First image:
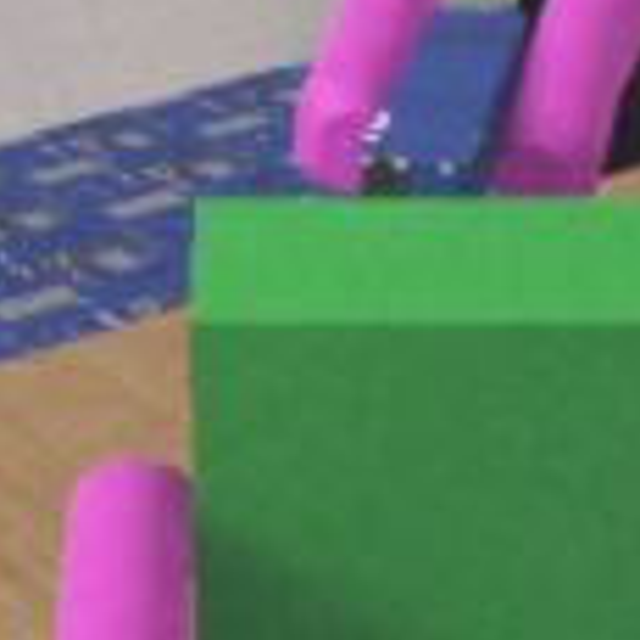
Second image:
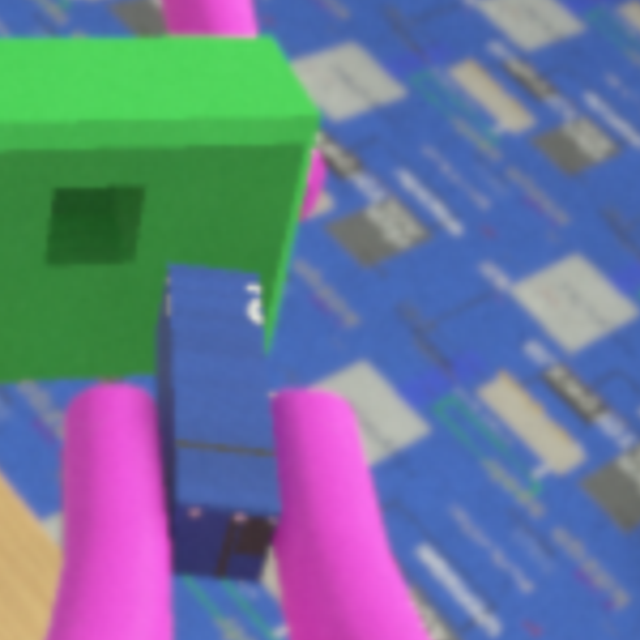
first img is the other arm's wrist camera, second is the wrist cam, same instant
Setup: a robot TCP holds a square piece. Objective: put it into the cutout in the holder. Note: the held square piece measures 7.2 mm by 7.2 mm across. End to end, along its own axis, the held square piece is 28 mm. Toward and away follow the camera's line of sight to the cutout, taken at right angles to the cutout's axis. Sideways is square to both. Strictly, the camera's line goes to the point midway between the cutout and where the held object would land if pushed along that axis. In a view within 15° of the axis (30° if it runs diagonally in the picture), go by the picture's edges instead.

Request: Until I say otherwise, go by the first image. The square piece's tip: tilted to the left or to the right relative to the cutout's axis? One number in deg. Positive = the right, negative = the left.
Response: -13
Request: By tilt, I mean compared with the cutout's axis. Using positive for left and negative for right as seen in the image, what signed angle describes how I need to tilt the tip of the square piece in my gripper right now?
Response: -13°
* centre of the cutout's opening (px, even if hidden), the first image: (517, 327)
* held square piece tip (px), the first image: (410, 206)
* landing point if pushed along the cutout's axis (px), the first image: (421, 307)
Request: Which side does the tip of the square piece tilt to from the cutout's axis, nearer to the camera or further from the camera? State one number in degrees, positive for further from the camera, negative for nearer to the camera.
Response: -4
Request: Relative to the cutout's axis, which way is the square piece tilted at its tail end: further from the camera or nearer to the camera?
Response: further
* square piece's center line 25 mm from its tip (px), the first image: (473, 66)
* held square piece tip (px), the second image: (205, 301)
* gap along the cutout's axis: 13 mm
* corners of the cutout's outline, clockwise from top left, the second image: (53, 188), (146, 185), (133, 263), (43, 266)
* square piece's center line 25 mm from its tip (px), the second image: (218, 519)
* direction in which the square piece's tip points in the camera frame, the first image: [-0.24, 0.49, -0.84]
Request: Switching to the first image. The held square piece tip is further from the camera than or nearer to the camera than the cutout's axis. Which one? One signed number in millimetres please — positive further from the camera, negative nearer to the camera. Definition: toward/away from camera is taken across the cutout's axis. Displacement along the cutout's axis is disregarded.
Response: -2
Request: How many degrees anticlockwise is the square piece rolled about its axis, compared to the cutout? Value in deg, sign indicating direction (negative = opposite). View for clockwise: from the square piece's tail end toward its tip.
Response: -1
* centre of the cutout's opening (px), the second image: (94, 226)
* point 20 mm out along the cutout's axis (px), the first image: (491, 180)
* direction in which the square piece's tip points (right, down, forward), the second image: [0.02, -0.62, 0.79]
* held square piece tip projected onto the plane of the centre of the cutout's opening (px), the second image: (163, 210)
